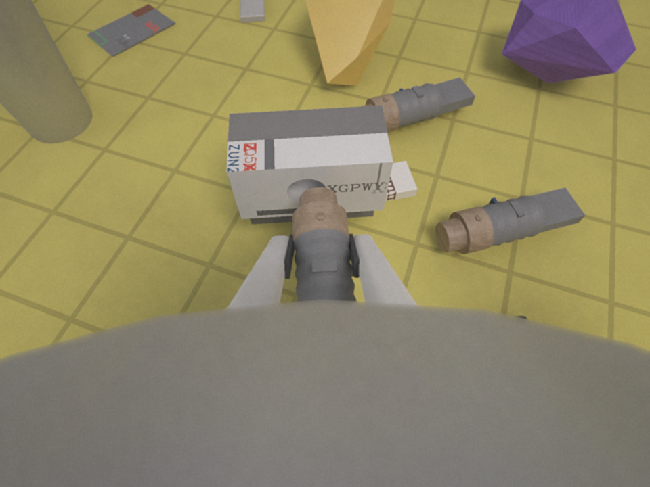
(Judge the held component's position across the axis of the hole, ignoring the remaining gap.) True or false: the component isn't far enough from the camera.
True
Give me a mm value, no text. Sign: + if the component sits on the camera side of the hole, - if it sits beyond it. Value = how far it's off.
5
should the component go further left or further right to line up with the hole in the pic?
further left
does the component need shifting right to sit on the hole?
no
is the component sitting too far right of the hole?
yes
